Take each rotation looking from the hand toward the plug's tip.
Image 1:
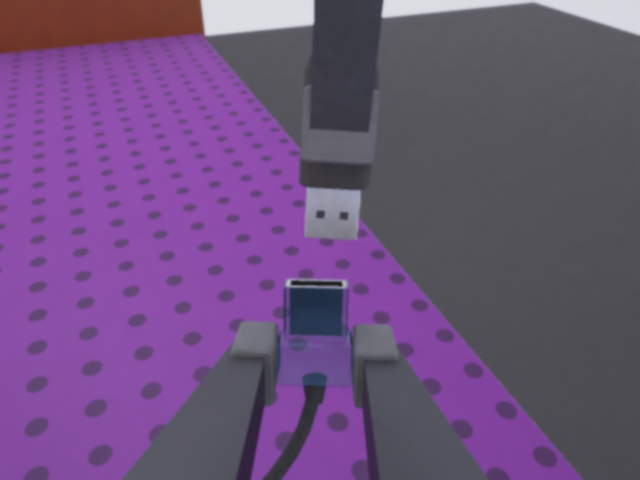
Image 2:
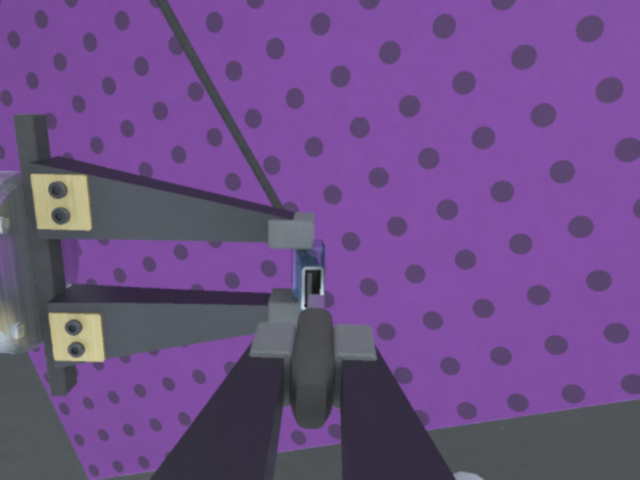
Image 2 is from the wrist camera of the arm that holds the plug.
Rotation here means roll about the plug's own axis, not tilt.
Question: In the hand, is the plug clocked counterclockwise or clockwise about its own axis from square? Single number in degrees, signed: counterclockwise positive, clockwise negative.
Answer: 0
